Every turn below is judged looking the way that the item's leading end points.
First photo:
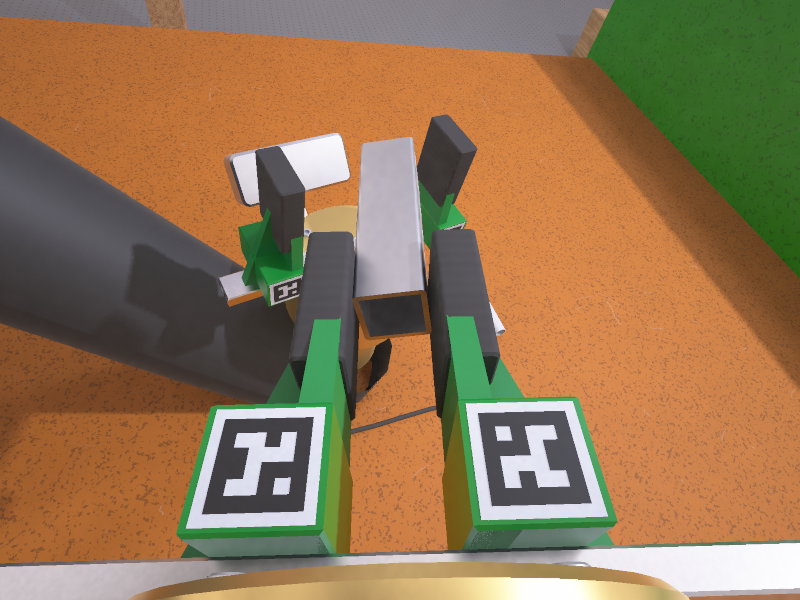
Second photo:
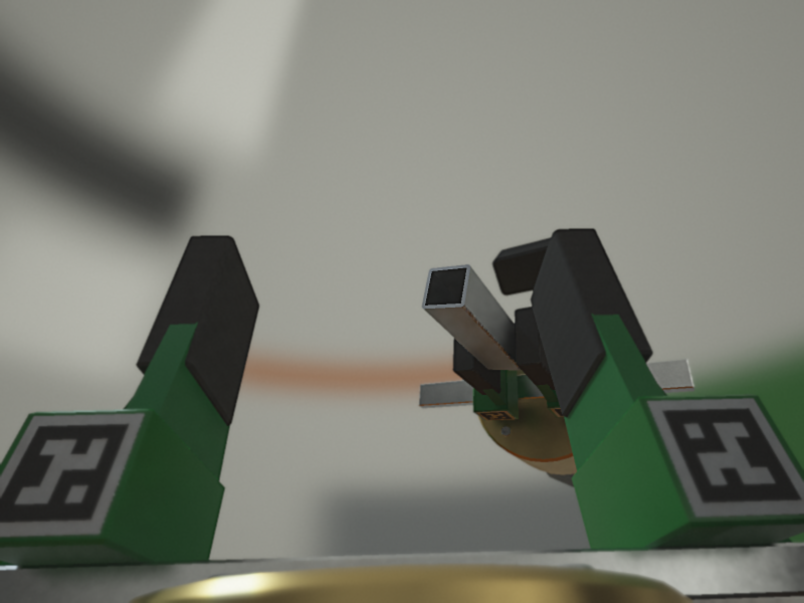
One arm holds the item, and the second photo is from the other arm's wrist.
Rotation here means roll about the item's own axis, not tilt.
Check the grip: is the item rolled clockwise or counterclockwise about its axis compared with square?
counterclockwise

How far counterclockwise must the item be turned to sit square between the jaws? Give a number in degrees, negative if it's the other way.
-8

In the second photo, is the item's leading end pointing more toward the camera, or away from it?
toward
